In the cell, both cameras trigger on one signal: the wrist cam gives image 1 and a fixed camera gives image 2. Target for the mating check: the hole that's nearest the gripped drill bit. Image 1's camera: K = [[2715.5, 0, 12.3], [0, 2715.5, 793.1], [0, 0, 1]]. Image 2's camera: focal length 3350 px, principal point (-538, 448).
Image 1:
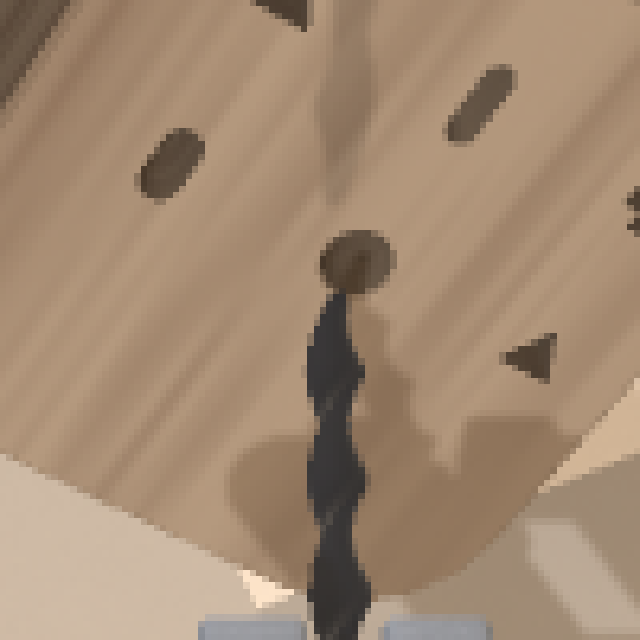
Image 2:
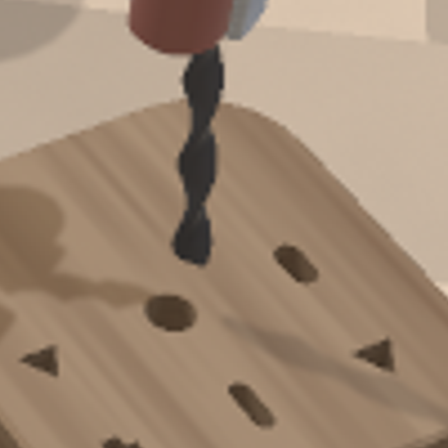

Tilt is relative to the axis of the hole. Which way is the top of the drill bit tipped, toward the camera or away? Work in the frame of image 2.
away
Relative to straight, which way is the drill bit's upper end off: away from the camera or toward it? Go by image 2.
Its upper end is off away from the camera.
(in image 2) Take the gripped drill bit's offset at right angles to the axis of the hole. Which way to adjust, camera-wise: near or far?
Near.
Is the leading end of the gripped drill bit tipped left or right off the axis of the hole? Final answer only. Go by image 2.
Right
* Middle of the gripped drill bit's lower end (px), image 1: (334, 313)
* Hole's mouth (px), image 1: (357, 264)
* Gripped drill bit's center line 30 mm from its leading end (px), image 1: (341, 624)
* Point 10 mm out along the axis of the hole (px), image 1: (370, 340)
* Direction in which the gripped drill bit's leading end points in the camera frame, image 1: [0.06, -0.79, 0.62]
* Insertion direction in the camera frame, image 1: [0.00, -0.68, 0.73]
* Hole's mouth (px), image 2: (171, 311)
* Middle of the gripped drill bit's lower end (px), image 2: (190, 257)
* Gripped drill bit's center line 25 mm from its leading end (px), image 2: (203, 64)
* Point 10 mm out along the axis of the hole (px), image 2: (187, 246)
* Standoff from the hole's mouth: 6.4 mm
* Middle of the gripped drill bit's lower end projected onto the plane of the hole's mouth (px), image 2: (180, 298)
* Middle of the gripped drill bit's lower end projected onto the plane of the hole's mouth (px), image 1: (326, 265)
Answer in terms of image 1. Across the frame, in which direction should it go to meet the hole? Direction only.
right
